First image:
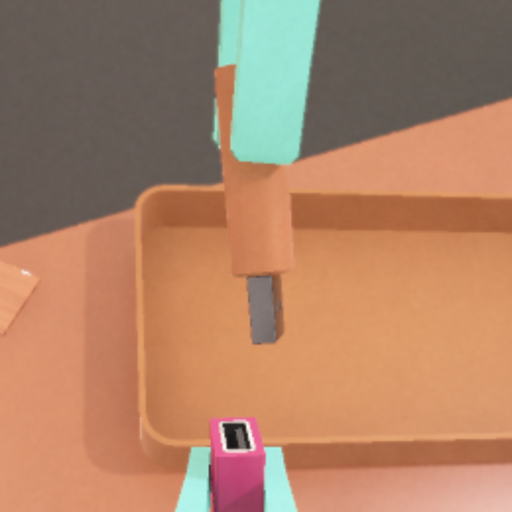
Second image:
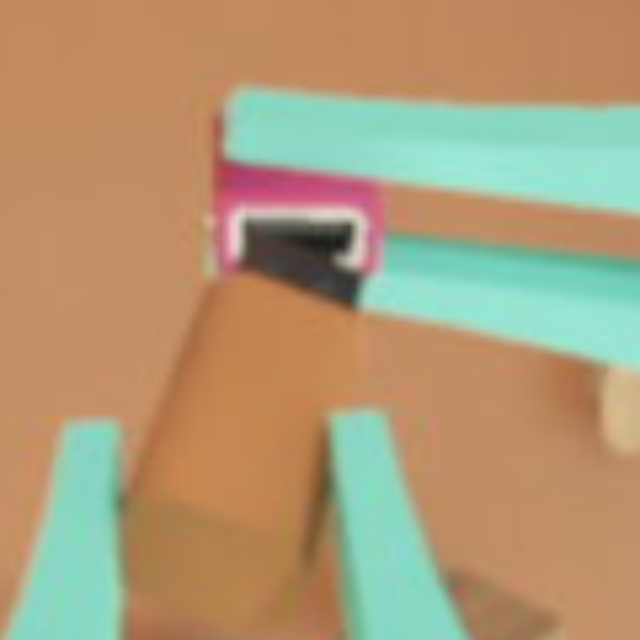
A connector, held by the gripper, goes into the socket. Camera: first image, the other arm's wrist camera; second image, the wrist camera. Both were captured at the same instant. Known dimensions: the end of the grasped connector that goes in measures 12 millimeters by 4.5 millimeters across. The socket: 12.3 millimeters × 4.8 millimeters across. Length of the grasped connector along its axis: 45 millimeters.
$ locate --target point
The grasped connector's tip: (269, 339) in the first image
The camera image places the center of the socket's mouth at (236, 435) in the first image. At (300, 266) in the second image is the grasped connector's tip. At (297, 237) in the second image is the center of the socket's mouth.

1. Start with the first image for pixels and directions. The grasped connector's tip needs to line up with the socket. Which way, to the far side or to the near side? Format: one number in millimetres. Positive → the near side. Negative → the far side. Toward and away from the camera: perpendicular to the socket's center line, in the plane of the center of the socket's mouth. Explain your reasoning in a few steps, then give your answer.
The first image: tip at (269, 339), socket at (236, 435)
The second image: tip at (300, 266), socket at (297, 237)
Let g be the gap along the axis, d the offset away from the first image's camera, and s the offset to the right in the first image
s ≈ 6.0 mm
In the first image it looks 18.2 mm out along the axis: 0.89 g + 0.45 d - 0.01 s = 18.2
In the second image it looks 0.0 mm across the axis (right is positive): -0.96 d + 0.27 s = 0.0
Solving: g = 19.7 mm, d = 1.7 mm
Answer: 1.7
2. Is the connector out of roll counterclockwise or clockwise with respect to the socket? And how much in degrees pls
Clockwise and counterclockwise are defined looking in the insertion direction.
clockwise, 16°
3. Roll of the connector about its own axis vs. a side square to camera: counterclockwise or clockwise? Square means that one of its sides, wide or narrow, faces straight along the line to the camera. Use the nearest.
clockwise
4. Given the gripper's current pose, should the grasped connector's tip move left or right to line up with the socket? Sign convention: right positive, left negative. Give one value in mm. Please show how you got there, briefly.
Tip at (269, 339), socket at (236, 435)
Gap along the axis ≈ 19.6 mm
Pushed straight in, it lands at (266, 432)
Its miss has a component of 30.1 px right
Scale that way ≈ 5.0 px/mm
Offset = 30.1 / 5.0 = 6.0 mm
Answer: -6.0
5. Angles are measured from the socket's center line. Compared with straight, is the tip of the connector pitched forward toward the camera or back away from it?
The tip is pitched forward toward the camera.
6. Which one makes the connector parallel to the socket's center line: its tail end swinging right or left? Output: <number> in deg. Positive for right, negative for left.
6
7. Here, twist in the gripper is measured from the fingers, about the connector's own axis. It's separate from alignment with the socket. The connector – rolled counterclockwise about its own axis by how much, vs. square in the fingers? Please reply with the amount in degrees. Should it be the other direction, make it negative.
-20
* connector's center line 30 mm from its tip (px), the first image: (256, 168)
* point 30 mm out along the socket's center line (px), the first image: (236, 286)
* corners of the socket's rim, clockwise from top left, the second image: (239, 215), (357, 218), (354, 259), (238, 257)
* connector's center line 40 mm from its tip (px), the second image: (219, 524)
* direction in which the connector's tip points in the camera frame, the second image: [0.17, -0.54, 0.82]
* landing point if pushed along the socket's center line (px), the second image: (291, 182)
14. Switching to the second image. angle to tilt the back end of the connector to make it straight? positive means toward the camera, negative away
+2°
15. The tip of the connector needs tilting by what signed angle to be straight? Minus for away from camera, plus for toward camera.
-2°
